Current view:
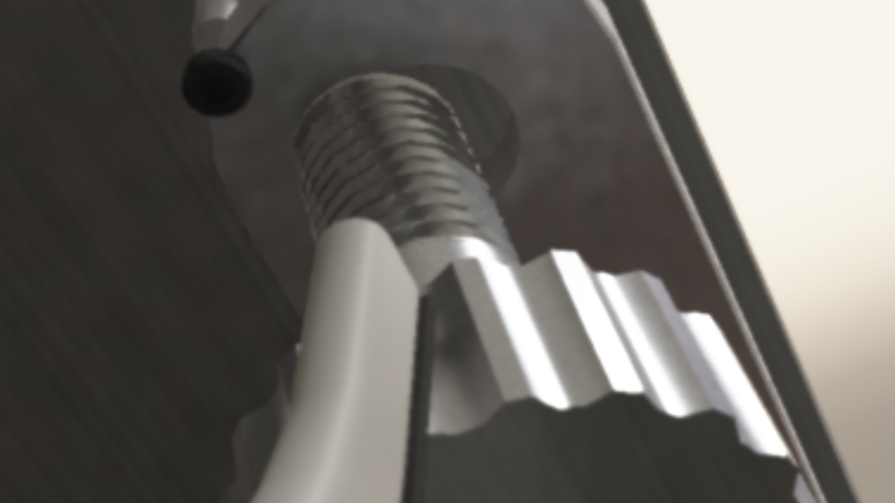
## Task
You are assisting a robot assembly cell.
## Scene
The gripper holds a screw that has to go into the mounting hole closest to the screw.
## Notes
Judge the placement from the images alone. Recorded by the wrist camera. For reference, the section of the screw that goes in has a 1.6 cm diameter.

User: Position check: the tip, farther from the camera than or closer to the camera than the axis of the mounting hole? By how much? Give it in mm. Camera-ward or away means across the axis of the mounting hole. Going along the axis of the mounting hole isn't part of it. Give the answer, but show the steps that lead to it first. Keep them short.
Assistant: Tip at (376, 144), mounting hole at (428, 146)
Gap along the axis ≈ 1.0 mm
Pushed straight in, it lands at (375, 138)
Its miss has a component of 13.3 px closer to the camera
Scale that way ≈ 9.29 px/mm
Offset = 13.3 / 9.29 = 1.4 mm
So: closer, 1.4 mm
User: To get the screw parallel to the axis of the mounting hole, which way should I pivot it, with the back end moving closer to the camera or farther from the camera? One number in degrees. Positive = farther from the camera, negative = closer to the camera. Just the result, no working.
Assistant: 0
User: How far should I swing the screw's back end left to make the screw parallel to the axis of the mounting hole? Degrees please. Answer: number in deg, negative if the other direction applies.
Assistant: 7
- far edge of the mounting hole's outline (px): (436, 223)
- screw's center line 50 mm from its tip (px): (495, 486)
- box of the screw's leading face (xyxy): [298, 74, 452, 211]
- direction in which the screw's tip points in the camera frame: [-0.23, -0.51, 0.83]
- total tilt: 7°
